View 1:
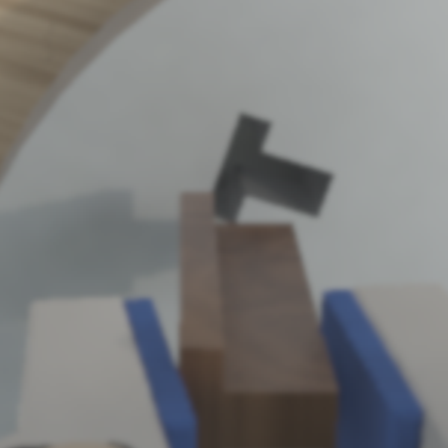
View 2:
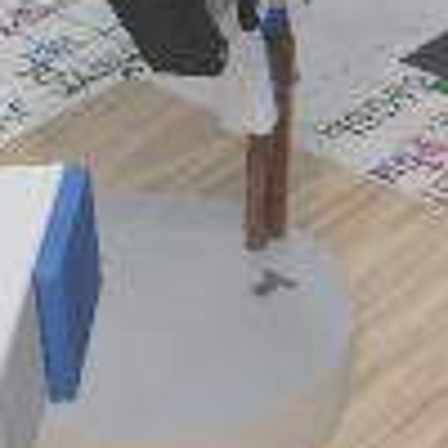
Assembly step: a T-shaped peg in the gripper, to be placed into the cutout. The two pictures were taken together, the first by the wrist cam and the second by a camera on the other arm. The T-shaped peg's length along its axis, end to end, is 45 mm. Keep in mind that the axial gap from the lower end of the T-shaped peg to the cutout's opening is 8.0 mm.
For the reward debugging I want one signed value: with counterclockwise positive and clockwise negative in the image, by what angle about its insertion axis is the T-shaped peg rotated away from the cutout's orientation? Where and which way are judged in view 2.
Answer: 18.7°
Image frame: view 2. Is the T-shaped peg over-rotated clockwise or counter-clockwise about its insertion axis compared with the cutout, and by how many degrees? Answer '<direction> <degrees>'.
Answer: counter-clockwise 18.7
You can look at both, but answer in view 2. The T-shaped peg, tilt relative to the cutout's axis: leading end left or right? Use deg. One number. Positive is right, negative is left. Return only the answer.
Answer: -1.2
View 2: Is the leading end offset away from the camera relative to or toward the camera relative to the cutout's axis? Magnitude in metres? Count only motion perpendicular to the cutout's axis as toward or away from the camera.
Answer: Away, 0.0043 m
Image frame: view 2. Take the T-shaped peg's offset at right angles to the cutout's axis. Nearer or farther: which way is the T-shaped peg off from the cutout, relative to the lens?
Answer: Farther
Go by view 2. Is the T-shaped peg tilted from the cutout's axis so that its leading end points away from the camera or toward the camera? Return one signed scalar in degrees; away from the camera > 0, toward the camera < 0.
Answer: -1.6
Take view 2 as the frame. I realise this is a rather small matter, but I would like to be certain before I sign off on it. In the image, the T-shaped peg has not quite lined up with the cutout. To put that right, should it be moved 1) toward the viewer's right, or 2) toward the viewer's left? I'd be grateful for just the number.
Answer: 1
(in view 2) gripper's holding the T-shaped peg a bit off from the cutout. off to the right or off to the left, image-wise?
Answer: to the left
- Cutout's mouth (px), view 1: (274, 180)
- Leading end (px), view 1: (235, 245)
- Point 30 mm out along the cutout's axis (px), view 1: (311, 269)
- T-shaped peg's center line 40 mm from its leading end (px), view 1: (254, 398)
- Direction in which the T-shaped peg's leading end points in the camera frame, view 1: [0.14, -0.28, 0.95]
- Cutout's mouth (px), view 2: (269, 285)
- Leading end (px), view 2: (260, 240)
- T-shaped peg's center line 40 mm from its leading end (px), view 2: (267, 64)
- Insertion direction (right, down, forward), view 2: [-0.03, 0.83, 0.55]
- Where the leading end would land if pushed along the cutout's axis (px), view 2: (259, 272)
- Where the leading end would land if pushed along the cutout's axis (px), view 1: (229, 222)
